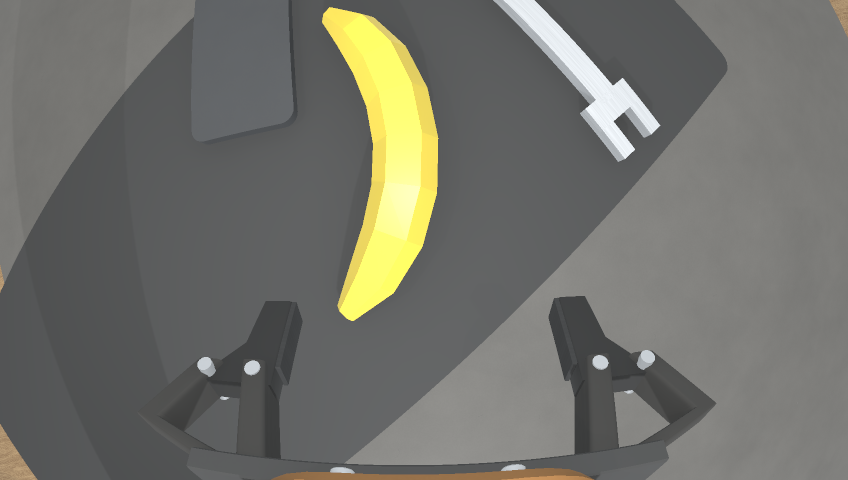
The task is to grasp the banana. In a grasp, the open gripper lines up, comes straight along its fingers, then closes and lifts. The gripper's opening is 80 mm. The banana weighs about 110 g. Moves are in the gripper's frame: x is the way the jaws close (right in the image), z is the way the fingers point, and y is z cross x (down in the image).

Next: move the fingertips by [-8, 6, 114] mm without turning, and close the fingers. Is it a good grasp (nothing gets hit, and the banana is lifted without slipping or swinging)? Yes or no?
Yes

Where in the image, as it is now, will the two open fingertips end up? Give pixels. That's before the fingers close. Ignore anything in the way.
[334, 155] and [483, 152]

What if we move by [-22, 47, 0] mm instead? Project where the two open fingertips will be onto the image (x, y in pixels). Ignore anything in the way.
[274, 384] and [471, 386]

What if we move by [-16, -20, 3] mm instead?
[238, 257] and [507, 254]

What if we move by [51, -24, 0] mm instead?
[465, 253] and [708, 247]

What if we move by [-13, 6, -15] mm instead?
[258, 358] and [517, 358]
